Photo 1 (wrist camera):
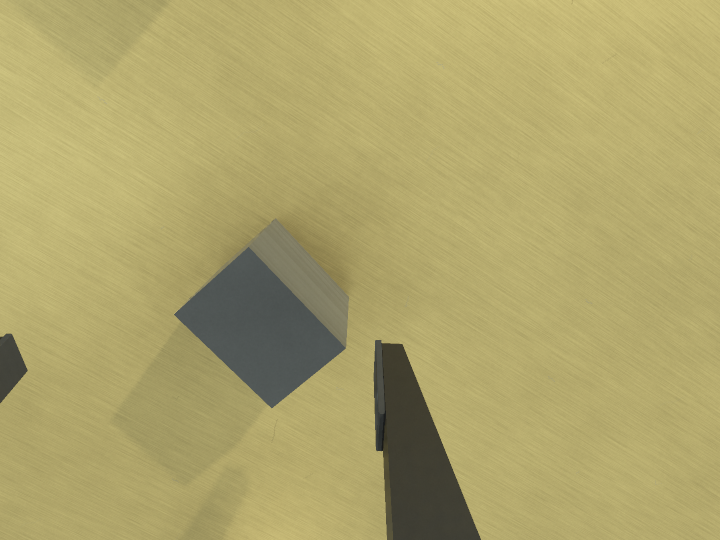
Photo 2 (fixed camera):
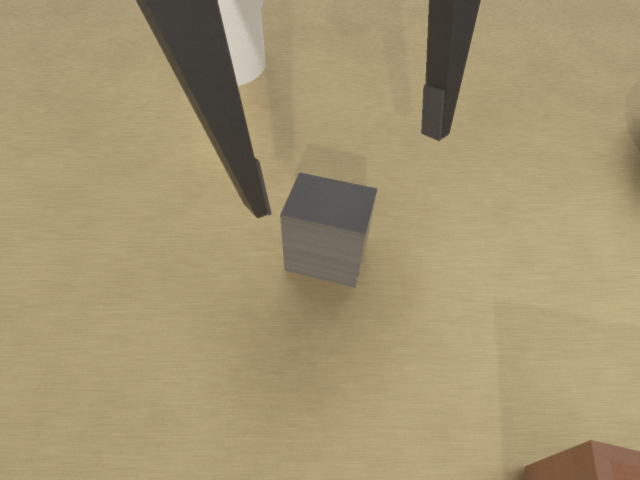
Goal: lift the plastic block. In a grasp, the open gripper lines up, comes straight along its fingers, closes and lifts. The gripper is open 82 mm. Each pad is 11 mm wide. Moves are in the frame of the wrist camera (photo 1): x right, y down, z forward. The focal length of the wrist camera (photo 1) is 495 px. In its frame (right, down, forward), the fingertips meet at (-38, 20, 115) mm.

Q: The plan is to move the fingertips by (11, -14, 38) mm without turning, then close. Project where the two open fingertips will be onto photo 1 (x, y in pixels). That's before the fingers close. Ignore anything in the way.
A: (139, 285) and (405, 290)

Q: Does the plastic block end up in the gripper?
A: Yes

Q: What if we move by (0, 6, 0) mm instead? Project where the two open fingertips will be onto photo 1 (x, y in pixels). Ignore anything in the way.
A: (21, 379) and (374, 385)

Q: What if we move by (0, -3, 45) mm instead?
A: (117, 317) and (370, 322)

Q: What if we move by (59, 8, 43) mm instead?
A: (298, 353) and (555, 358)
